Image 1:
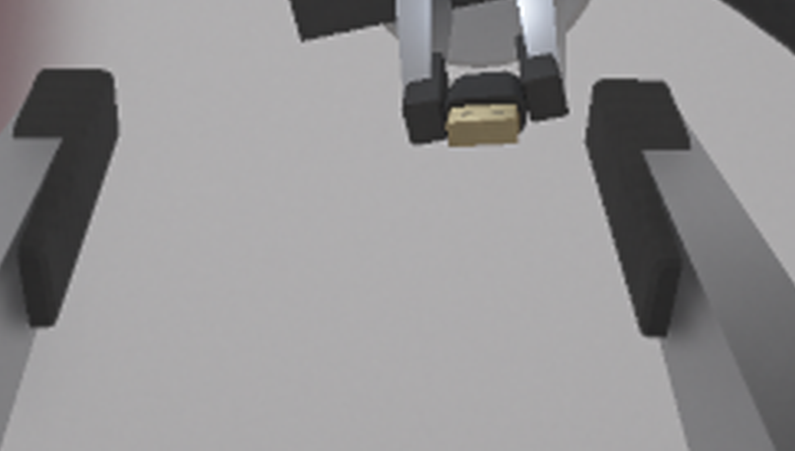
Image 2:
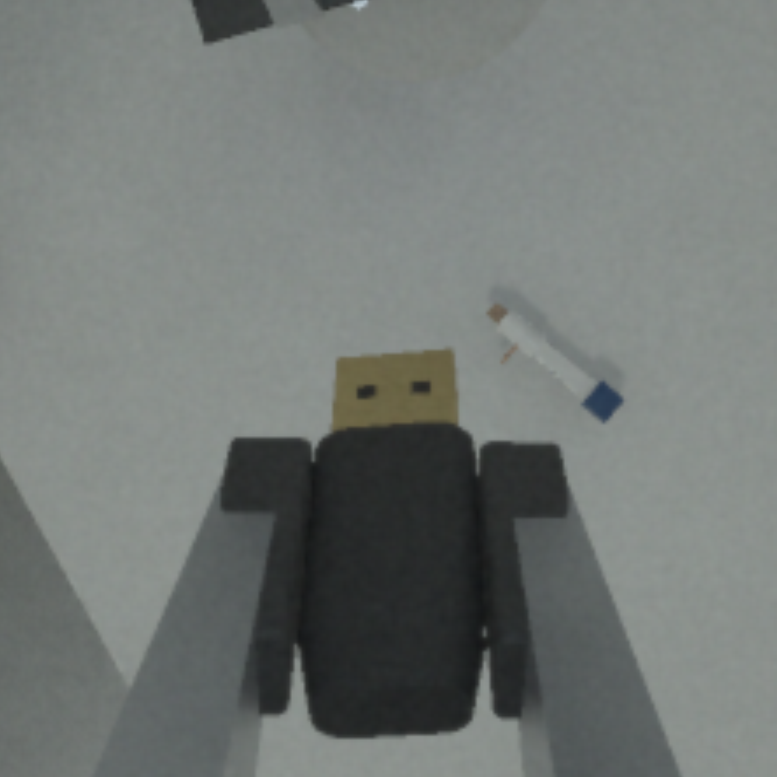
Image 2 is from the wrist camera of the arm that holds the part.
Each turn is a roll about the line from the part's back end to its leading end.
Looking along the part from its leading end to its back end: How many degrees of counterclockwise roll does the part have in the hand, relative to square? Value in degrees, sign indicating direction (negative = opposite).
-8

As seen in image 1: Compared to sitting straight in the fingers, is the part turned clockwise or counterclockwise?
Clockwise
